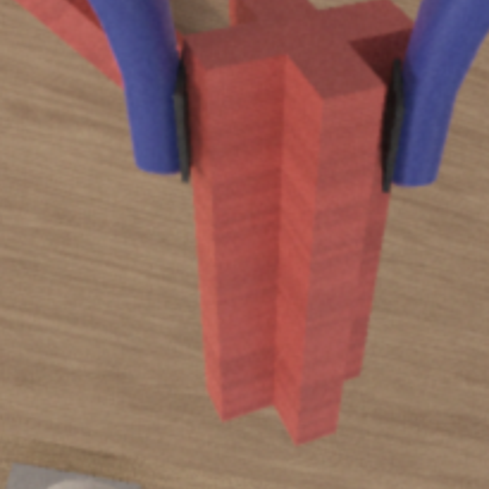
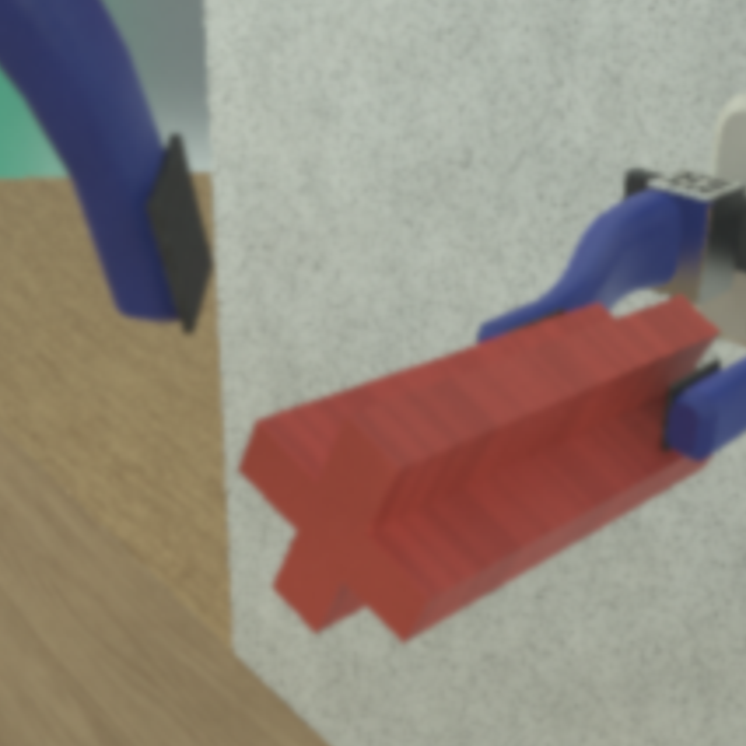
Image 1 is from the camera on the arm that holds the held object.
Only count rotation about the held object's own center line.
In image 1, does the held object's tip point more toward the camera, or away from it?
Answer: Away
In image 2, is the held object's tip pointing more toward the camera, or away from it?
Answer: Toward
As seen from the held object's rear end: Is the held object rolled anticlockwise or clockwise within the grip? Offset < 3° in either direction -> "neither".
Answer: Anticlockwise
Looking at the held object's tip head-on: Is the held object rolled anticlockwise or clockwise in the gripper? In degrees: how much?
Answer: Clockwise, 26°
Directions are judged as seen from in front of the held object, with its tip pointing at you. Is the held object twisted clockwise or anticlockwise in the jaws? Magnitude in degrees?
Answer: Clockwise, 26°
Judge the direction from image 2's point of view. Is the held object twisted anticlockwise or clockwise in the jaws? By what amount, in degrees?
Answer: Clockwise, 26°
